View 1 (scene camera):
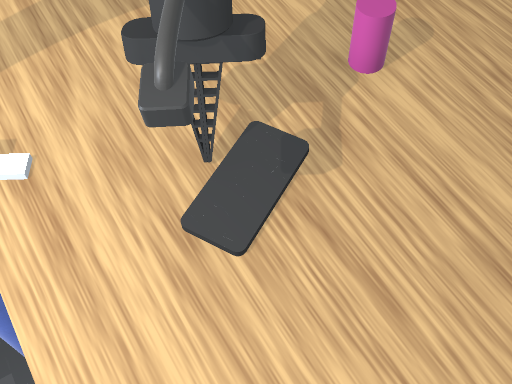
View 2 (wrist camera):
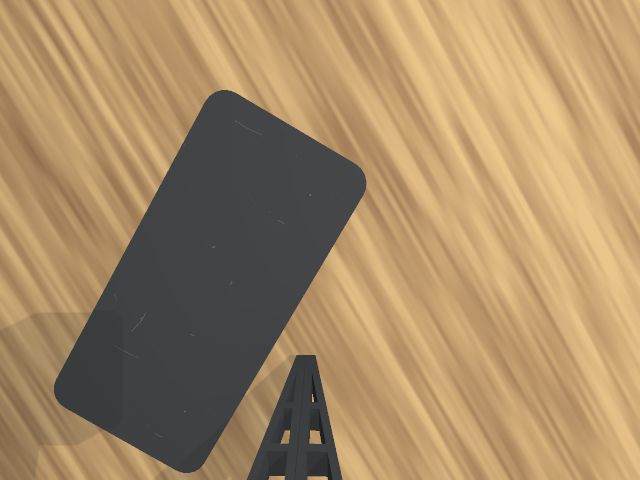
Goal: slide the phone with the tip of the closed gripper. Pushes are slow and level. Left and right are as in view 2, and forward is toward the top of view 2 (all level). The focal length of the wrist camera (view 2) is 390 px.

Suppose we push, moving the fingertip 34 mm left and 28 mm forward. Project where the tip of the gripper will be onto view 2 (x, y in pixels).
[222, 299]

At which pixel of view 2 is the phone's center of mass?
[207, 288]

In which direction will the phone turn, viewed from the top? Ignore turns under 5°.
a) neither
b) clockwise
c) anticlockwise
a

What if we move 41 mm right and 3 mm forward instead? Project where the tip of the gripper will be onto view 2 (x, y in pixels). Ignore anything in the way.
[404, 359]

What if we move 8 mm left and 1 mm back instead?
[287, 367]
